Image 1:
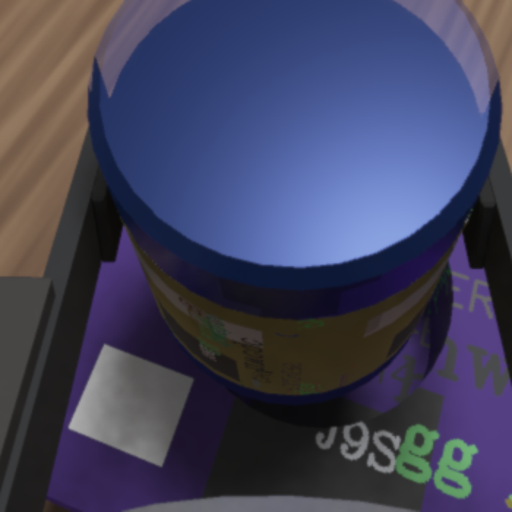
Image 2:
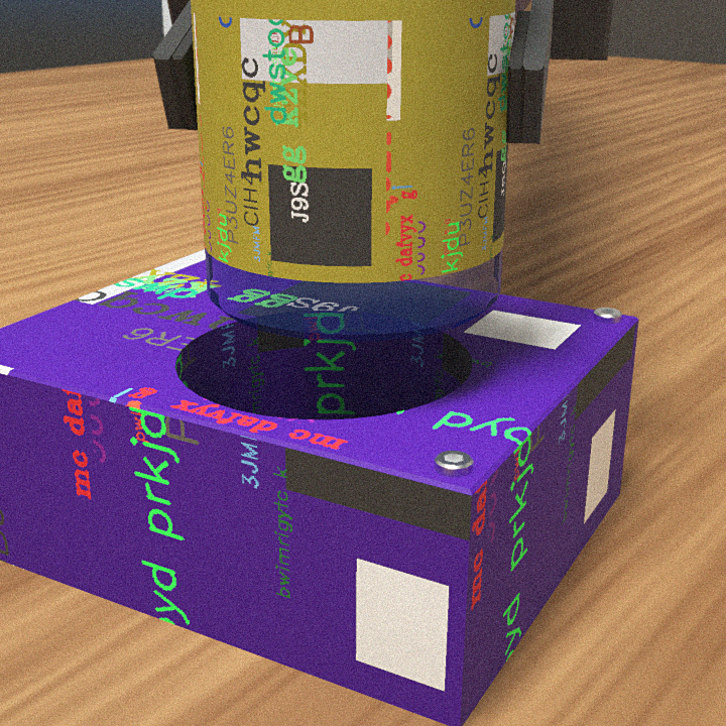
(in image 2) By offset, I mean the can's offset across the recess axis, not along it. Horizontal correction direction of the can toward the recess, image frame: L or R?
L
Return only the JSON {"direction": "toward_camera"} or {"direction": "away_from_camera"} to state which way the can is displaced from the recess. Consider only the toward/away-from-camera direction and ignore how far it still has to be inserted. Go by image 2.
{"direction": "toward_camera"}
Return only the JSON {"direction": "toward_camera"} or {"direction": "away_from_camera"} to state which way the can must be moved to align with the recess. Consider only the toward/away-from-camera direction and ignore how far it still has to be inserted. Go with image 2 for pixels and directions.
{"direction": "away_from_camera"}
